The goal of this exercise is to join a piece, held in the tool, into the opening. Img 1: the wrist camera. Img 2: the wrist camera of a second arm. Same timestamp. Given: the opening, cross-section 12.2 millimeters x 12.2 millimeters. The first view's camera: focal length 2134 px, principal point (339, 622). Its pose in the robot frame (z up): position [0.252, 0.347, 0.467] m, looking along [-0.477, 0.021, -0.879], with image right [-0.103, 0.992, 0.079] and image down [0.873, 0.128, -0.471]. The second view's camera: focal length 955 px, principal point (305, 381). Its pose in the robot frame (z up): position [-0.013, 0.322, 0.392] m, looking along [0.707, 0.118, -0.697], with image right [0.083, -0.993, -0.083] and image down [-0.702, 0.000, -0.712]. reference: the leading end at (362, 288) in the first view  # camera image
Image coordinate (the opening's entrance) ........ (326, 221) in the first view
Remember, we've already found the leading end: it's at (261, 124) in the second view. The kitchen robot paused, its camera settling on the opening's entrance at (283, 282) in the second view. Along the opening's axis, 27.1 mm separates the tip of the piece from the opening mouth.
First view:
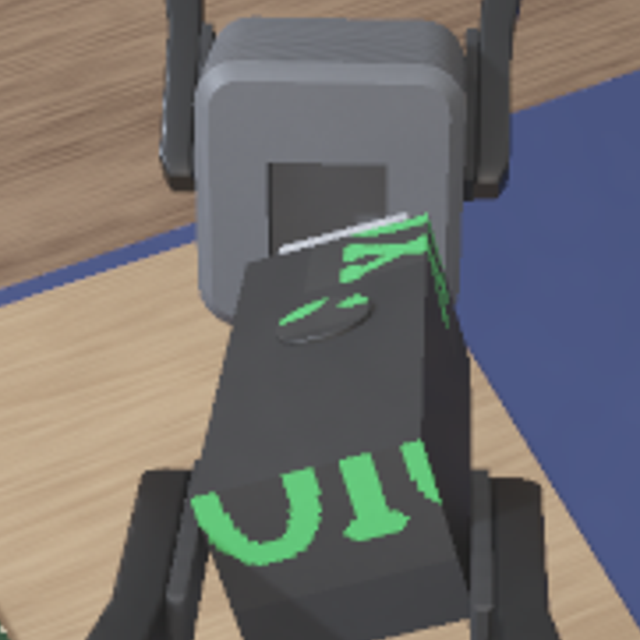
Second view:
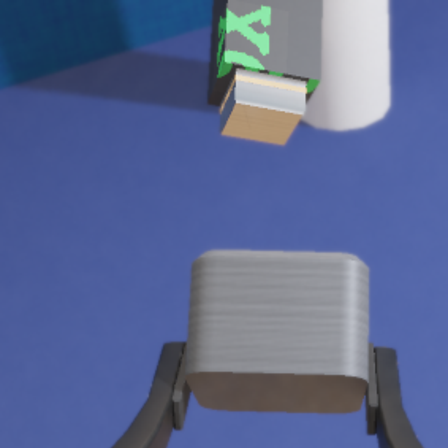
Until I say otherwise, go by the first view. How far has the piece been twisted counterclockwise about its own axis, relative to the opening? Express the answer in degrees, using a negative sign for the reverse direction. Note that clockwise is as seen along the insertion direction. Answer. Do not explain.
+17
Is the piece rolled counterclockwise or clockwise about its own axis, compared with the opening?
Counterclockwise
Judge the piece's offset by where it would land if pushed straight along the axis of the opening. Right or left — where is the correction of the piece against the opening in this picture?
Left
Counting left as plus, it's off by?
-4.2 mm
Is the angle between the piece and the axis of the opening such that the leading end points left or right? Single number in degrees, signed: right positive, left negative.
0
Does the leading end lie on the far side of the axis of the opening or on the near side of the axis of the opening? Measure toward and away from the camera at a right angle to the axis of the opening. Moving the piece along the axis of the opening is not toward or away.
Near side
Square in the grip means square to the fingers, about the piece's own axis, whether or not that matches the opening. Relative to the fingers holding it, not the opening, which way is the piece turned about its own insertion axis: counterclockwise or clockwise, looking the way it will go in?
Counterclockwise
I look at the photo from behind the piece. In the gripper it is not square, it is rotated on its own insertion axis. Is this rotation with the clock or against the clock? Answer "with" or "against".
against
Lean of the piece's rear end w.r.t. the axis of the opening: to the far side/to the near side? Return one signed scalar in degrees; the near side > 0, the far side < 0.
0
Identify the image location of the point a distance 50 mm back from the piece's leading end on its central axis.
(336, 540)
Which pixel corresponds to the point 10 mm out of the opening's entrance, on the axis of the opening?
(321, 254)
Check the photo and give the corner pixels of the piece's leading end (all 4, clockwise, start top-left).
(283, 247), (405, 214), (439, 328), (320, 360)
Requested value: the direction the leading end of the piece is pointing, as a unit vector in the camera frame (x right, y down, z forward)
[0.05, -0.49, 0.87]
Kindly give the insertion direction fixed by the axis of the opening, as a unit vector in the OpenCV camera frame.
[0.05, -0.49, 0.87]
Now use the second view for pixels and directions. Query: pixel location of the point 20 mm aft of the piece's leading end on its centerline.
(265, 20)
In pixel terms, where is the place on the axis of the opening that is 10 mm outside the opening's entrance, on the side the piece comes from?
(285, 226)
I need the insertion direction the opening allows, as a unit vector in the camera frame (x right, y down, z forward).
[-0.03, 0.97, -0.23]
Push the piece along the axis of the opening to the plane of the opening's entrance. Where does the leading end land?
(254, 275)
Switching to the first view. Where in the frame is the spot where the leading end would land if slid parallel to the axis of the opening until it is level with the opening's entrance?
(371, 193)
